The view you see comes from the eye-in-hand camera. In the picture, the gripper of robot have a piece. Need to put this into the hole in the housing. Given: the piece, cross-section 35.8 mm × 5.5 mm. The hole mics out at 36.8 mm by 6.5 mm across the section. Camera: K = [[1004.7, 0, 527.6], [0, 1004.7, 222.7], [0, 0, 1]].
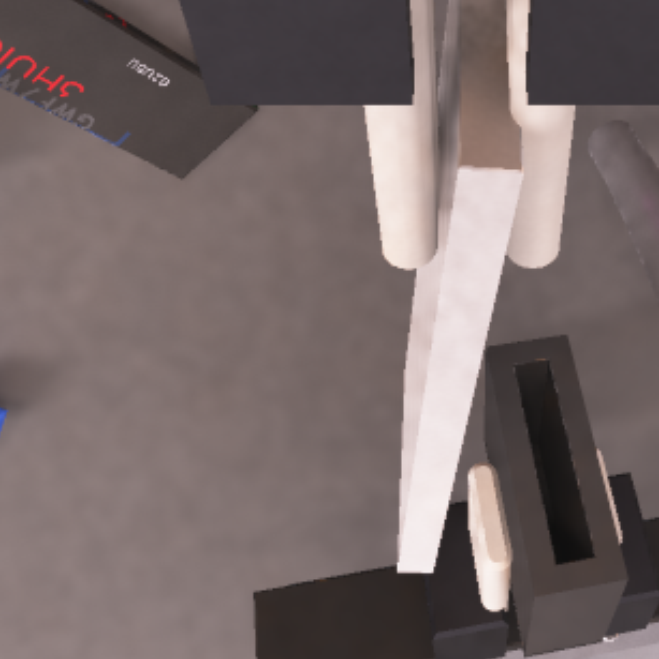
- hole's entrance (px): (552, 455)
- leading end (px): (417, 465)
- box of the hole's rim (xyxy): [514, 359, 595, 563]
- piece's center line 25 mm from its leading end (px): (429, 392)
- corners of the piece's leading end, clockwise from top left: (404, 371), (435, 373), (432, 573), (397, 572)
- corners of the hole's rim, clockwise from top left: (514, 364), (548, 359), (595, 556), (556, 563)
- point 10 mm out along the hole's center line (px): (556, 430)
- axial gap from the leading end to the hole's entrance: 3.6 mm

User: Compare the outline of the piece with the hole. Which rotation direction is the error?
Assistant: Clockwise

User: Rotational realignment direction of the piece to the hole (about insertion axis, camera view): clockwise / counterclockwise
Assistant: counterclockwise

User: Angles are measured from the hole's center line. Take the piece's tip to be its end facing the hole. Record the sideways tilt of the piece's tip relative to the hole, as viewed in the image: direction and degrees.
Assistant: Left, 6°

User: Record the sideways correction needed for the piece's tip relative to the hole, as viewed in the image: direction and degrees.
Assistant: Right, 6°

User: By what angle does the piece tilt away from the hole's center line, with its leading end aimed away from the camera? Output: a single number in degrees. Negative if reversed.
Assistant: -3

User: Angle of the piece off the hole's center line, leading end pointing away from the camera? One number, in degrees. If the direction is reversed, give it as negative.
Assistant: -3

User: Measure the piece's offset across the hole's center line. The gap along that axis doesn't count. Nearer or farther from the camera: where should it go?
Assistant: farther
